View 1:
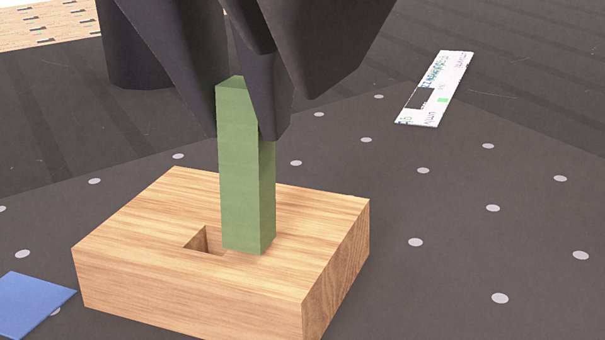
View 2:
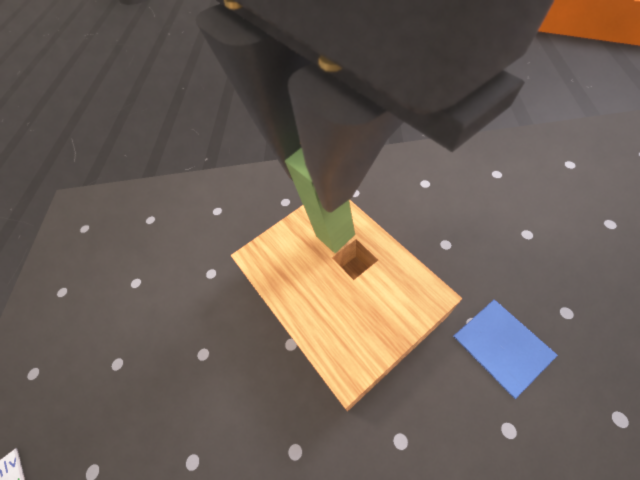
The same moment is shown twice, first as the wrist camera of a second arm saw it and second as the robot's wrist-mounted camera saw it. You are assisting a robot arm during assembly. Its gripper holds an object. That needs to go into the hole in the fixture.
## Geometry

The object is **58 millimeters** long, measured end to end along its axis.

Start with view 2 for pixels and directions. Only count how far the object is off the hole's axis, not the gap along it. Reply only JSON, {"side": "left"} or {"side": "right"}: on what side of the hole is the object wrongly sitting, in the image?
{"side": "left"}
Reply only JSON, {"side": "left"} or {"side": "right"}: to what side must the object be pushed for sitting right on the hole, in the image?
{"side": "right"}
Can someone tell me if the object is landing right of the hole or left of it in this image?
It's landing left of it.
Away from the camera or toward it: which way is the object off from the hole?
away
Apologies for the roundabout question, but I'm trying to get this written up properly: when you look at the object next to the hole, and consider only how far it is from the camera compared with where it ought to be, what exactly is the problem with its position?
It's too far from the camera
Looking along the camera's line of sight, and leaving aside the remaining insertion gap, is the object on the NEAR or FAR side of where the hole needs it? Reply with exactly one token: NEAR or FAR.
FAR
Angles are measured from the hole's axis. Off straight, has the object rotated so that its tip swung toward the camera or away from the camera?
Away from the camera
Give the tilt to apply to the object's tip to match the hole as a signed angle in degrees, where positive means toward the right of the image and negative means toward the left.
-4.8°
